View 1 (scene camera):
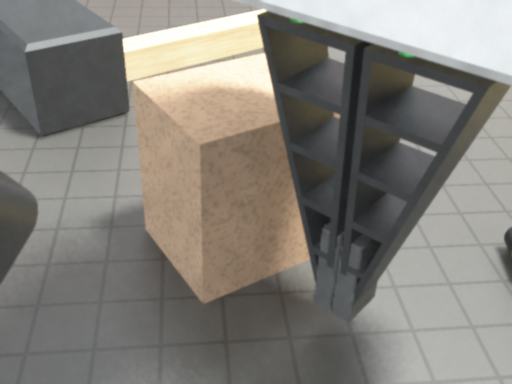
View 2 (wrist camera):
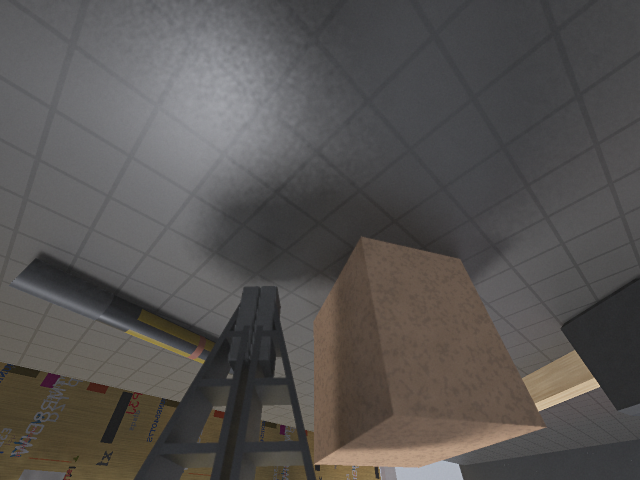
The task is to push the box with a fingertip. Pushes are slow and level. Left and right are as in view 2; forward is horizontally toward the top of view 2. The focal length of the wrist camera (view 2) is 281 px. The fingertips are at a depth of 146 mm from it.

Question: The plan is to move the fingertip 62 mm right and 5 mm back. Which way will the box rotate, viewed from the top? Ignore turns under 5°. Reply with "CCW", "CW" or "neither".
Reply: CW
